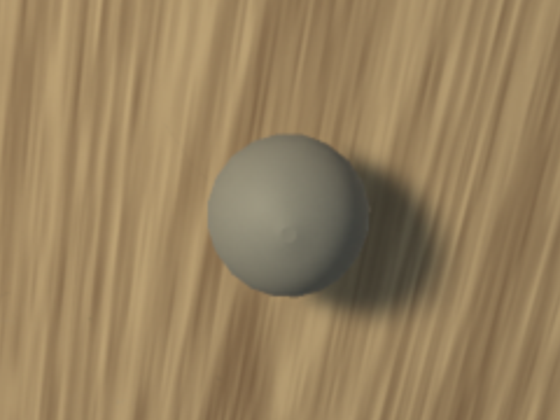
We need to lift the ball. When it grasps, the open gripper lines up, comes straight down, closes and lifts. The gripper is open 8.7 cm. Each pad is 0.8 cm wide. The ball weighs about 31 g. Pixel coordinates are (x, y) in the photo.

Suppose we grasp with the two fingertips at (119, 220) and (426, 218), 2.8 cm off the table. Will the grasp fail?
No.
